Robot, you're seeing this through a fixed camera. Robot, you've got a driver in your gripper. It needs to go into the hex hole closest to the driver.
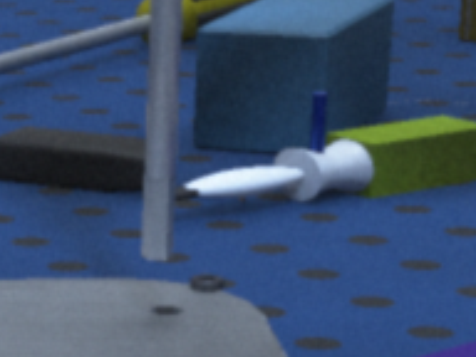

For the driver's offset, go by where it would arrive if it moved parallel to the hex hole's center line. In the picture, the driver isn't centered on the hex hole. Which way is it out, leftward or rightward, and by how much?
Leftward, 1.4 mm

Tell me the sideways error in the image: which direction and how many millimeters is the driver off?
Left, 1.4 mm

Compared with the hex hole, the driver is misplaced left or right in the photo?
Left
